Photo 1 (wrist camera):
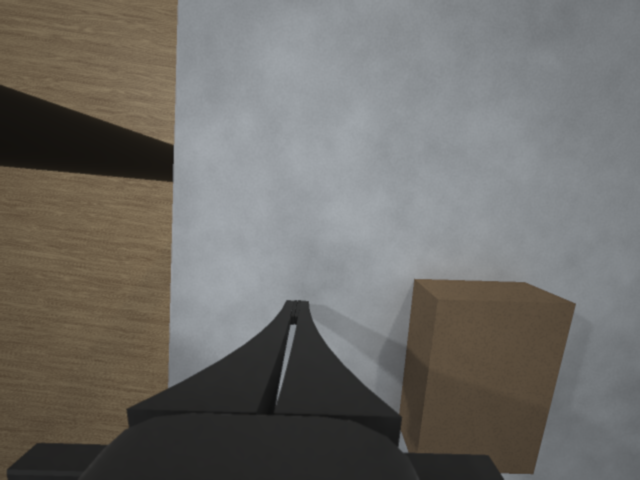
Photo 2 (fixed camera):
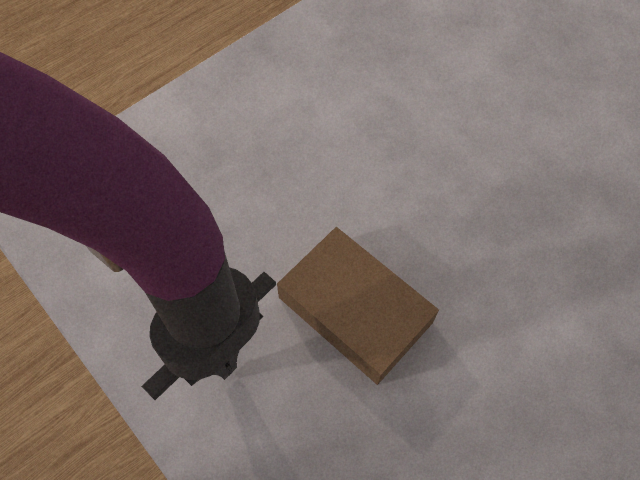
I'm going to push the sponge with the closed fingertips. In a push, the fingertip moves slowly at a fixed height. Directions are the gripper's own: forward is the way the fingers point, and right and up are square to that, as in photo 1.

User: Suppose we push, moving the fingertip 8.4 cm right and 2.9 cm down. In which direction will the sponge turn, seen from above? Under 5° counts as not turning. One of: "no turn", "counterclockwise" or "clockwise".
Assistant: no turn

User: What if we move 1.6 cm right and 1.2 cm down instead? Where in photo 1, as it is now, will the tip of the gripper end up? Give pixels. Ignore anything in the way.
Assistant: (324, 324)

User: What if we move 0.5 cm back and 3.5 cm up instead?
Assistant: (298, 243)

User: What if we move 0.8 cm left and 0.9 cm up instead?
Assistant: (284, 287)

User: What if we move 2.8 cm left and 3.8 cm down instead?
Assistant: (249, 362)
